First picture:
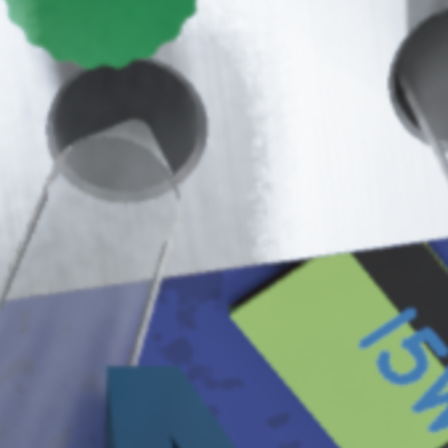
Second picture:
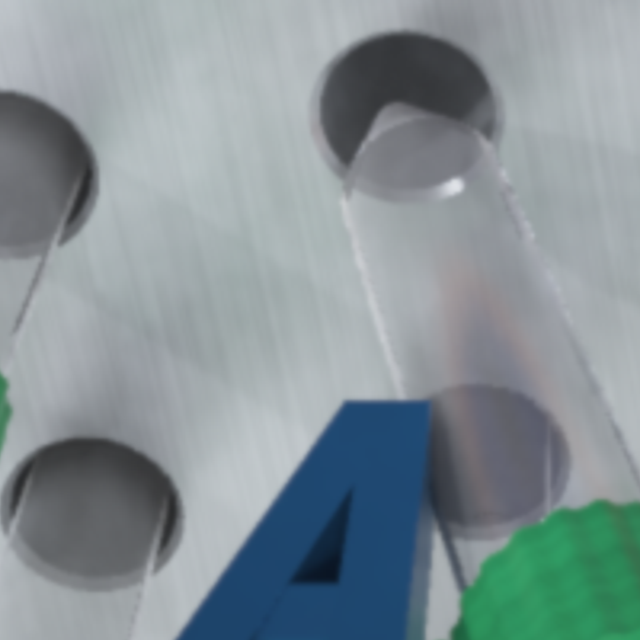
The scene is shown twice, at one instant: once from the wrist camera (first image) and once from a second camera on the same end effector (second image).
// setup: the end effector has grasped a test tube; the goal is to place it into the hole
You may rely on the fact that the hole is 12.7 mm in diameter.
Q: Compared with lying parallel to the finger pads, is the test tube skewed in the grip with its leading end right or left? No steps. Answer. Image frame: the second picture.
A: left
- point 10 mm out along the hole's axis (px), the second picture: [395, 198]
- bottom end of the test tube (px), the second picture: [395, 120]
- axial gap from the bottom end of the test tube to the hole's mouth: 1 mm
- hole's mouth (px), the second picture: [406, 117]
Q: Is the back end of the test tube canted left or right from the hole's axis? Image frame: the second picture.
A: right
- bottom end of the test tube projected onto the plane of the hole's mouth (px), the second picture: [396, 116]
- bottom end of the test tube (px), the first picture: [136, 134]
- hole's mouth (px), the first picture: [126, 129]
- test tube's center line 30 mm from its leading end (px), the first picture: [57, 353]
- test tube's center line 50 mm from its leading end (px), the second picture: [581, 611]
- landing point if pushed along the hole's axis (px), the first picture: [135, 131]
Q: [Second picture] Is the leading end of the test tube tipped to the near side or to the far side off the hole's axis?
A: far side
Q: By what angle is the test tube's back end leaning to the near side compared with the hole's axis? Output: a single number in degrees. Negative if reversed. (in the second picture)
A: 4
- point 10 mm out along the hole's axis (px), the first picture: [136, 191]
